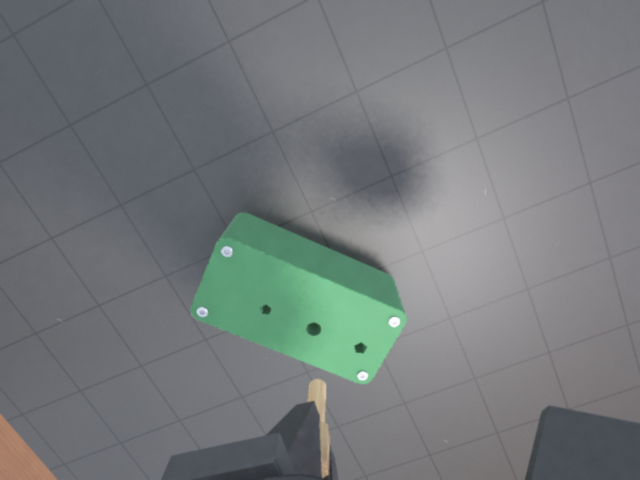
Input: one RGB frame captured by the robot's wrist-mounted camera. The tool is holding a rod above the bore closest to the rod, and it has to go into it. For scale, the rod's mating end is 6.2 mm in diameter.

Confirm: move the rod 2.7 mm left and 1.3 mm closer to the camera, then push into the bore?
Yes. It's already straight, so go ahead.

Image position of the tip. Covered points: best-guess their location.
(317, 384)

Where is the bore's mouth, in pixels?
(313, 329)

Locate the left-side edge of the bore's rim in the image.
(306, 328)

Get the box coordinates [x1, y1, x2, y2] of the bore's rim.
[306, 322, 321, 335]

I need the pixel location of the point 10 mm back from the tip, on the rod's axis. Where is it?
(316, 403)

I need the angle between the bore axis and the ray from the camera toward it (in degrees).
31 degrees

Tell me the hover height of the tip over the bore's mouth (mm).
35.8 mm

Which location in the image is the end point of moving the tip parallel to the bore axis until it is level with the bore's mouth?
(319, 332)
